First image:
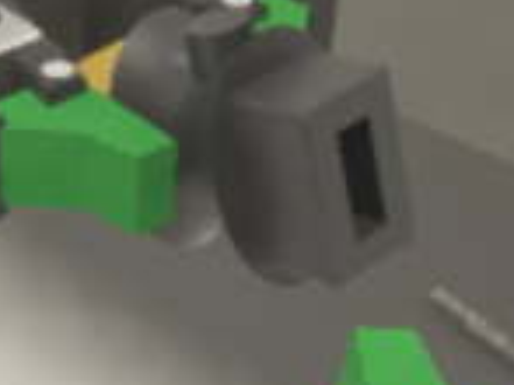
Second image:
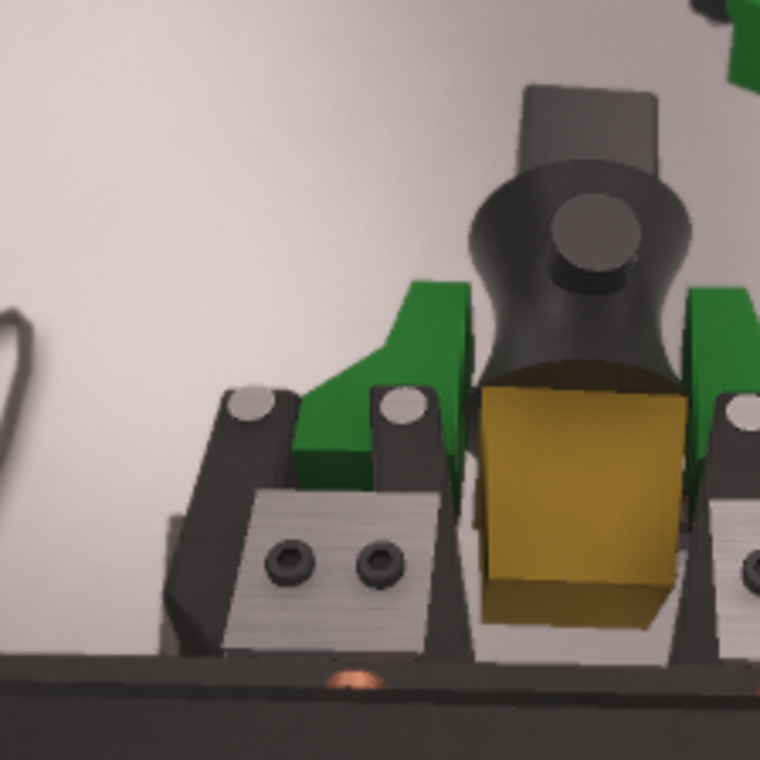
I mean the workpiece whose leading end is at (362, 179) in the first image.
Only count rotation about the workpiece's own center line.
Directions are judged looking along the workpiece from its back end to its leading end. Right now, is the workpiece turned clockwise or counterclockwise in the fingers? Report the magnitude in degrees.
5° clockwise
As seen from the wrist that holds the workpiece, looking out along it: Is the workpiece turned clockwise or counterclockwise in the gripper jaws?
clockwise
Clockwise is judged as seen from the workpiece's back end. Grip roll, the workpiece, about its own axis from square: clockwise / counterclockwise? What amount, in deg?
5° clockwise
